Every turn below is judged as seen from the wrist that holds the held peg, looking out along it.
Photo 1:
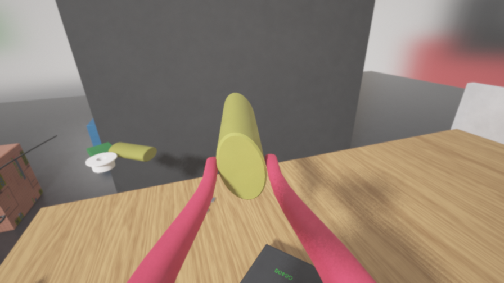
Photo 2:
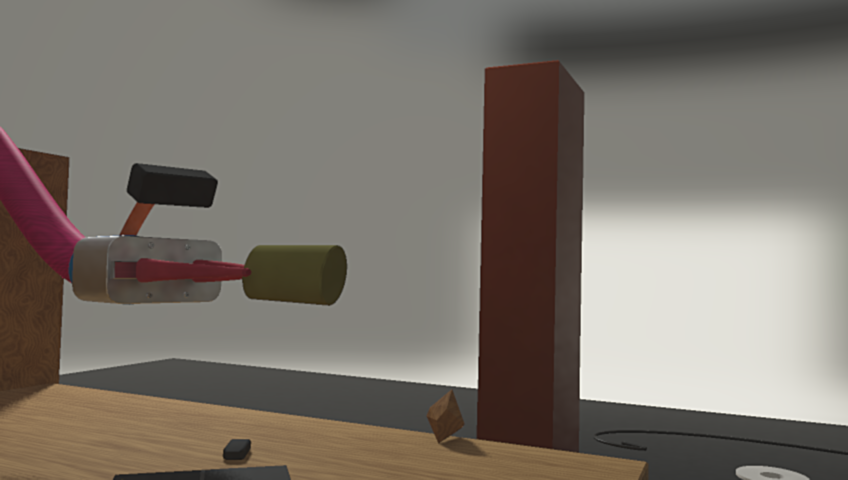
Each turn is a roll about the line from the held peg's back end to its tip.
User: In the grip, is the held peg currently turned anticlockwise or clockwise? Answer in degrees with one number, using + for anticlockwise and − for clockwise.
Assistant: 13

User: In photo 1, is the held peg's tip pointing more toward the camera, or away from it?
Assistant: away
